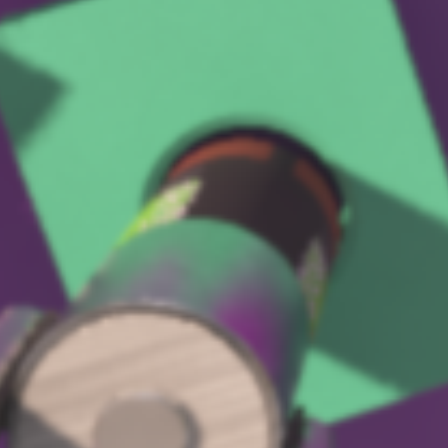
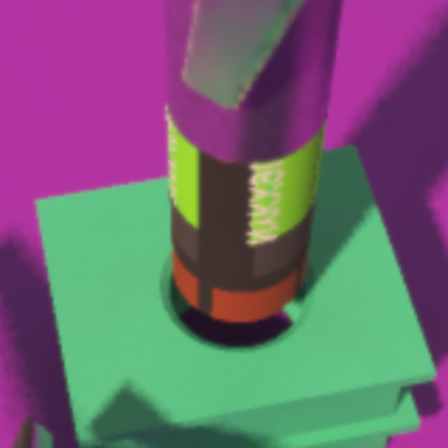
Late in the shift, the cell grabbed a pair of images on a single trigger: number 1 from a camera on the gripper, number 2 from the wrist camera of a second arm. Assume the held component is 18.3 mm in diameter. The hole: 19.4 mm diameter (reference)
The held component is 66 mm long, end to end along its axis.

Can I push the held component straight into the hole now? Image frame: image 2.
Not yet. Tilt the held component's rear end 3° to the far side, pivoting on its tip. Then guide it straight in.
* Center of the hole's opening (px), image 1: (249, 219)
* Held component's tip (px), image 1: (246, 230)
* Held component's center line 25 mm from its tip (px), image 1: (215, 291)
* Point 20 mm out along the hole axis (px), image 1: (238, 263)
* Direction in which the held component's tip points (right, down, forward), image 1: [-0.11, -0.19, 0.98]
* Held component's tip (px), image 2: (238, 264)
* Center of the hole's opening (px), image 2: (237, 283)
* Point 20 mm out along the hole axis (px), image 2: (241, 200)
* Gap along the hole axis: 5.1 mm
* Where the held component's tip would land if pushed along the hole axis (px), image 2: (238, 283)
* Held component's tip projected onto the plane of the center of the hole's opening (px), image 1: (249, 220)
